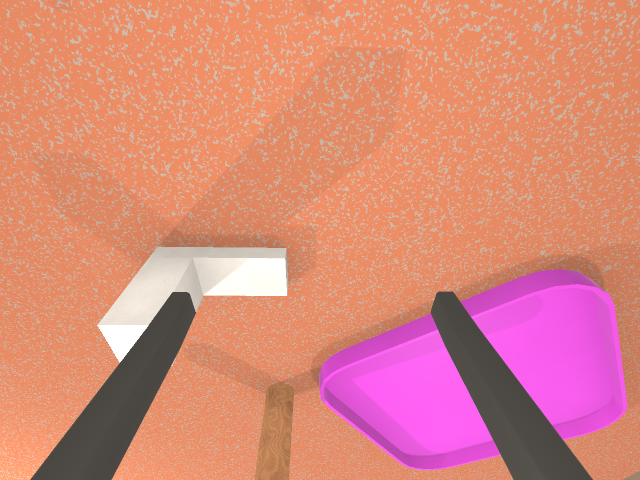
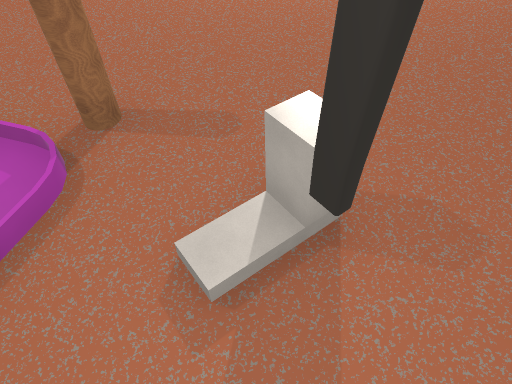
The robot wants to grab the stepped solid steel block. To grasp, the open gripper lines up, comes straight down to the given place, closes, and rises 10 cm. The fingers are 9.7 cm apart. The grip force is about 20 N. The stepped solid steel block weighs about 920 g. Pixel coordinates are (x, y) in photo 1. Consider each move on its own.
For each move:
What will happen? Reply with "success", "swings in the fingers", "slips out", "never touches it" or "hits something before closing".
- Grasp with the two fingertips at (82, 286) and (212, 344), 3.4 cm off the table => slips out
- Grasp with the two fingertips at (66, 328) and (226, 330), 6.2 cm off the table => success
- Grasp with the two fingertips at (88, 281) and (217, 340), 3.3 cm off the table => slips out
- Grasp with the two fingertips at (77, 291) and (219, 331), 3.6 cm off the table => slips out
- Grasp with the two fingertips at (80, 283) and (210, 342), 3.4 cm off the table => slips out
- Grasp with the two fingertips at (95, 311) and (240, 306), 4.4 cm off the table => success
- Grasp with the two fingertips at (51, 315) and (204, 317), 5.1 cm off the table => success
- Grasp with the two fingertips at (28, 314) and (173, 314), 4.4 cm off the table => hits something before closing
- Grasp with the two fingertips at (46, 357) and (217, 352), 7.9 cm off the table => never touches it
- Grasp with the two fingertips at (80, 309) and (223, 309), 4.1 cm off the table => success
